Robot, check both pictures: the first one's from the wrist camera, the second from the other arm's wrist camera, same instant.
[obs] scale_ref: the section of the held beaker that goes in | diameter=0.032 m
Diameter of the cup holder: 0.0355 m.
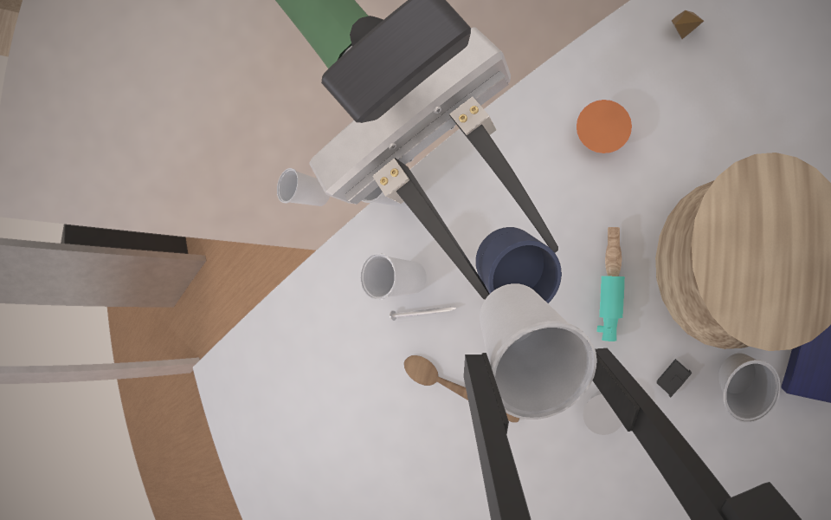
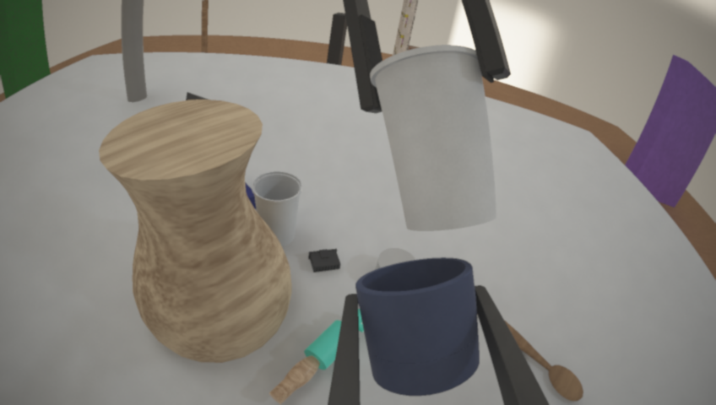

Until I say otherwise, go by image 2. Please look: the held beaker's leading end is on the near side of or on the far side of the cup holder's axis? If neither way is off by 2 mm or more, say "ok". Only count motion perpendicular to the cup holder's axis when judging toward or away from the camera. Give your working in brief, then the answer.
Image 2: tip at (451, 221), cup holder at (413, 273)
Image 1: tip at (511, 314), cup holder at (526, 278)
Let g be the gap along the axis, d the offset away from image 2's camera, and s the offset to the right in image 2
s ≈ 15.6 mm
In image 2 it looks 15.5 mm out along the axis: 0.96 g + 0.27 d - 0.02 s = 15.5
In image 1 it looks 7.8 mm out along the axis: 0.44 g + 0.85 d - 0.28 s = 7.8
Solving: g = 14.6 mm, d = 6.8 mm
=> Far side
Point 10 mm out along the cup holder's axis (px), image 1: (532, 285)
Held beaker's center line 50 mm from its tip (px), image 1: (541, 367)
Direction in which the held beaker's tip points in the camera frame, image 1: [0.01, -0.26, 0.97]
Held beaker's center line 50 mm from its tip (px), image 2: (429, 82)
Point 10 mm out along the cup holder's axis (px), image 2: (409, 244)
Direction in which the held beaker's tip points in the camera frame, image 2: [0.15, 0.99, 0.03]
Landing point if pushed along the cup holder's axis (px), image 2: (457, 261)
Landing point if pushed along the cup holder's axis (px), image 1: (504, 303)
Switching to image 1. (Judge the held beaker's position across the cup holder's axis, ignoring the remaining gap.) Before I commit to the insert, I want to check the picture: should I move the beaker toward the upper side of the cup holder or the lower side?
Move it toward the upper side in the picture.
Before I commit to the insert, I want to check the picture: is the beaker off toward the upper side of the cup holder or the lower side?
It's off toward the lower side in the picture.
